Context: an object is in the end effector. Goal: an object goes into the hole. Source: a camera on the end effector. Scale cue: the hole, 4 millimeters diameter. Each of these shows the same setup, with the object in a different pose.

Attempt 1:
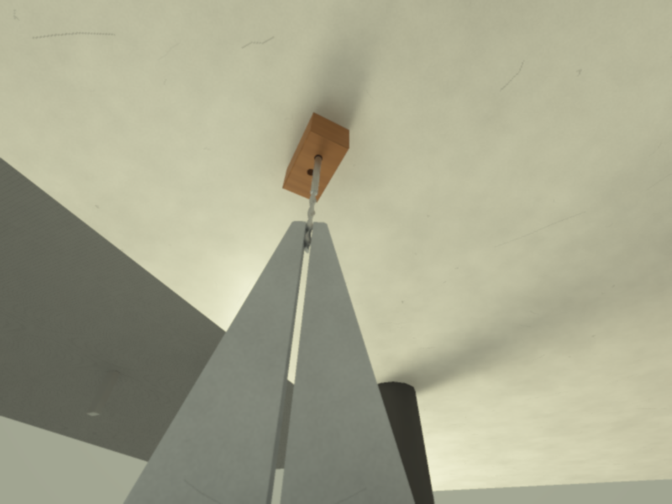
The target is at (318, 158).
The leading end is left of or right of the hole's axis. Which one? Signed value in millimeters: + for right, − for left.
0

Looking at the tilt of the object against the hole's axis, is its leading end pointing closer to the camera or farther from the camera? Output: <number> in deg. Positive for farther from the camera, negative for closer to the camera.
0

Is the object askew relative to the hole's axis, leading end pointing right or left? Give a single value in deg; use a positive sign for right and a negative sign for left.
0
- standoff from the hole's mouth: 1 mm

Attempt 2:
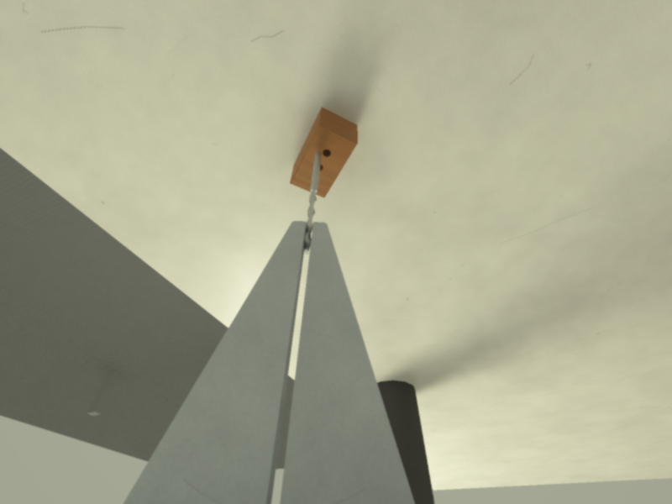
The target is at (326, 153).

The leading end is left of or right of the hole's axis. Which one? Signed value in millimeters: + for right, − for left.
-4

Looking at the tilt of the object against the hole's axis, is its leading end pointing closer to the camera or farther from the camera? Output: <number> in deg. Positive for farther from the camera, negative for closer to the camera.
-4
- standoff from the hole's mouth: 2 mm

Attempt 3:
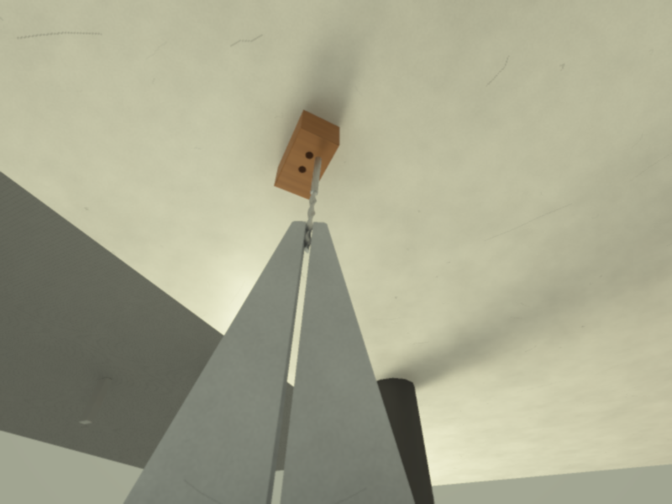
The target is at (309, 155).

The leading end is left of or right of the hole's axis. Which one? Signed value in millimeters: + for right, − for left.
+4

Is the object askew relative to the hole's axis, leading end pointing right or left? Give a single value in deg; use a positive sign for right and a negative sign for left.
+2
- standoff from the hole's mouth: 2 mm

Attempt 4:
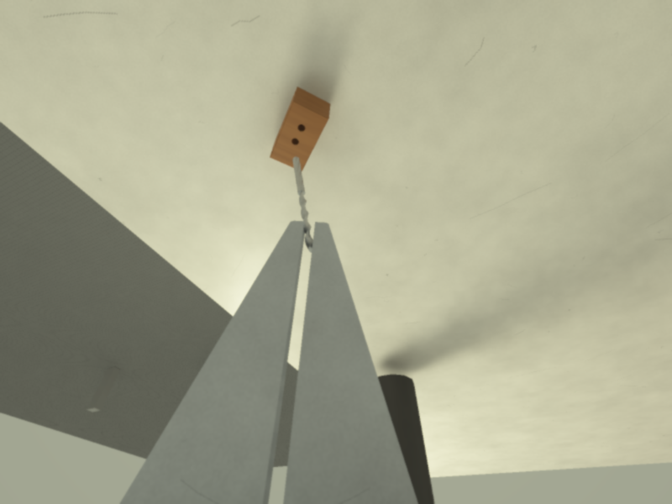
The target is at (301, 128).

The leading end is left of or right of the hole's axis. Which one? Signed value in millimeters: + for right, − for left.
+1

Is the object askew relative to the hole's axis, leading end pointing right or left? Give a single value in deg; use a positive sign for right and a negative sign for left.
-11
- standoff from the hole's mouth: 27 mm

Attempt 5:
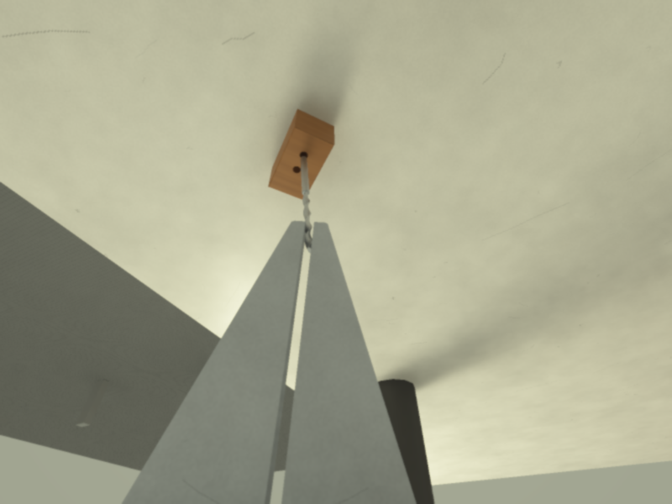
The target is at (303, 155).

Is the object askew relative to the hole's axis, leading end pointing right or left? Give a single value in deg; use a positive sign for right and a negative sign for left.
-5
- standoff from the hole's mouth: 0 mm

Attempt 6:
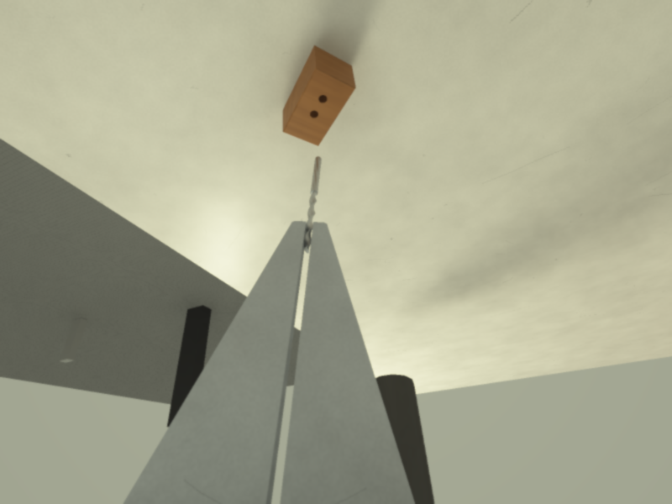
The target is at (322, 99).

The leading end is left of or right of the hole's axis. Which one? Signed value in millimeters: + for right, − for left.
-4

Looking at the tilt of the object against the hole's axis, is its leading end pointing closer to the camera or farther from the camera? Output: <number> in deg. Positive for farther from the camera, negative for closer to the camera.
+11

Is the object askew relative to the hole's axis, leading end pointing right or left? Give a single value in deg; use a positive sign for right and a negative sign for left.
+6
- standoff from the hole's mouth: 16 mm

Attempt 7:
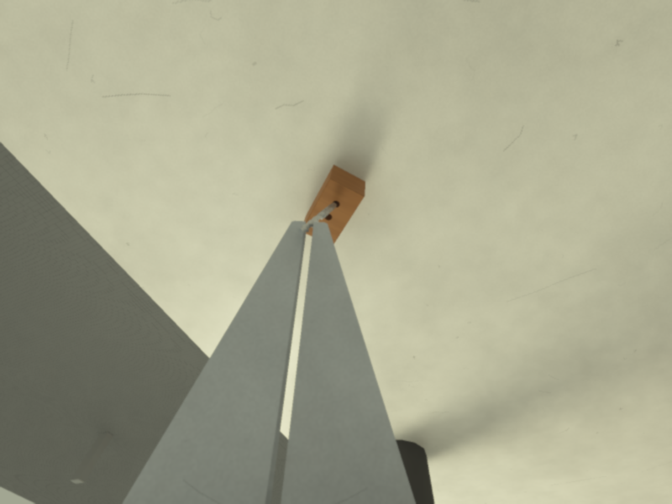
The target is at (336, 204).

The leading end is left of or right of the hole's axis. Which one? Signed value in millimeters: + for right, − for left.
-1

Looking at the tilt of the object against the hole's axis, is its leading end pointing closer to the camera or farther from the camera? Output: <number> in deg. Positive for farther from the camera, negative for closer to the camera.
+17

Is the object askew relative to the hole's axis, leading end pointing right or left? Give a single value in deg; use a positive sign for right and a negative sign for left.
+9
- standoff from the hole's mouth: 3 mm

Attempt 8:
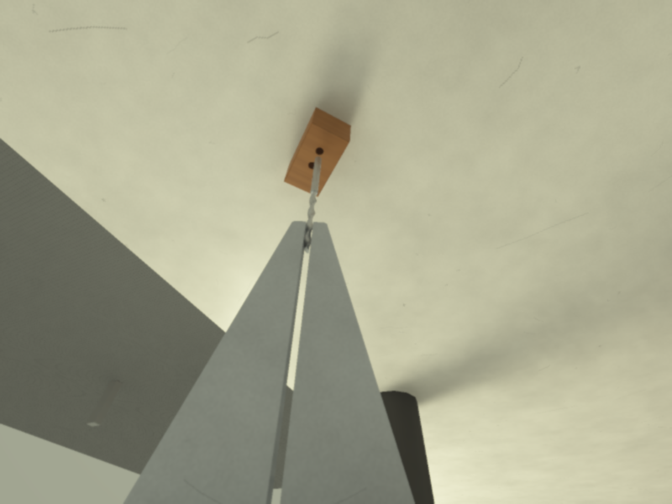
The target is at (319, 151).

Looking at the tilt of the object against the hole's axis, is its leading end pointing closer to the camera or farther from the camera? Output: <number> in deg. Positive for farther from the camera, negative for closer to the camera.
-2

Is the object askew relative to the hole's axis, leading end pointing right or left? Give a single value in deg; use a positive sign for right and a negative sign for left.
-2
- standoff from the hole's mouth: 5 mm
